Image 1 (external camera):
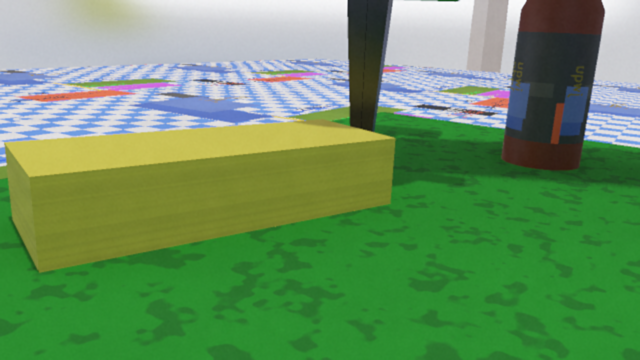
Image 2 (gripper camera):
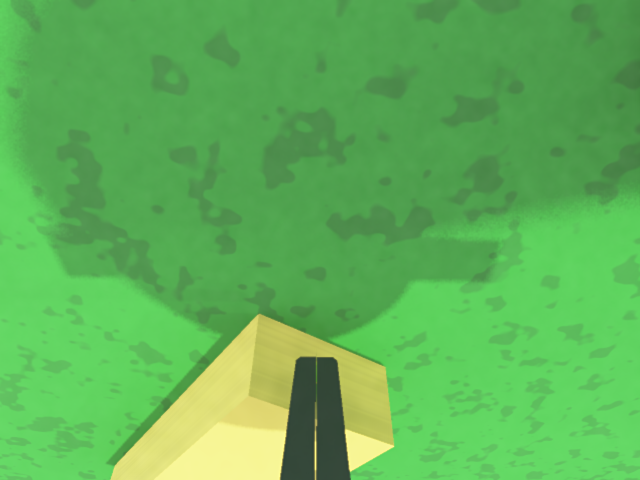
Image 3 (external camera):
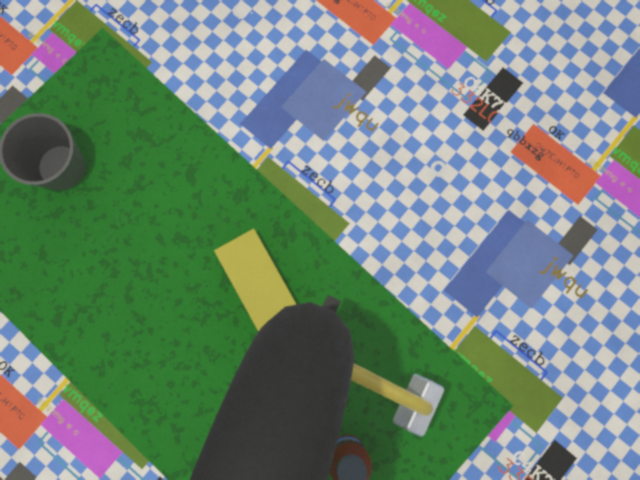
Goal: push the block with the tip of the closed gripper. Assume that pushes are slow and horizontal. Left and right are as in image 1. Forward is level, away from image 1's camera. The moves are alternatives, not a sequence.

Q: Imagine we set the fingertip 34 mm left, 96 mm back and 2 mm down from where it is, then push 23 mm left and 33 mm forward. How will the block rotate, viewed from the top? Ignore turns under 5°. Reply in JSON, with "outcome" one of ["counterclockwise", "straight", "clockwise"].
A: {"outcome": "straight"}

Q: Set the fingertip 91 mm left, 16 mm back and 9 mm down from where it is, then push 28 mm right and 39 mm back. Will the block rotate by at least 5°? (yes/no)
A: no

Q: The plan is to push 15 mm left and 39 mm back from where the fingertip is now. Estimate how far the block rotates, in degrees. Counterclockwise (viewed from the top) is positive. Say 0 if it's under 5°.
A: -9

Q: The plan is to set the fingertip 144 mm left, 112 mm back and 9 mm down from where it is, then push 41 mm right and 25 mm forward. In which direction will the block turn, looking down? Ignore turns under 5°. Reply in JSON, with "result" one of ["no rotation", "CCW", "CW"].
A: {"result": "no rotation"}

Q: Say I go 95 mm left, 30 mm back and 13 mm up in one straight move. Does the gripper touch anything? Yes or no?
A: Yes

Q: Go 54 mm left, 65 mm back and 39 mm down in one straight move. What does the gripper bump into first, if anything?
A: The block

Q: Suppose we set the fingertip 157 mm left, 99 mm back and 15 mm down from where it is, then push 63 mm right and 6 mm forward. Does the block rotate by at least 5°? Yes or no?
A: Yes

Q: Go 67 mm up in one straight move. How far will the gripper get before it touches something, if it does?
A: All the way

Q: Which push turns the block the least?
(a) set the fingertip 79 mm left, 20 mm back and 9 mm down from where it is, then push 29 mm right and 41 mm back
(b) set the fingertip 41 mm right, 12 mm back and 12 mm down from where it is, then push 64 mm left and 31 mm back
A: (b)
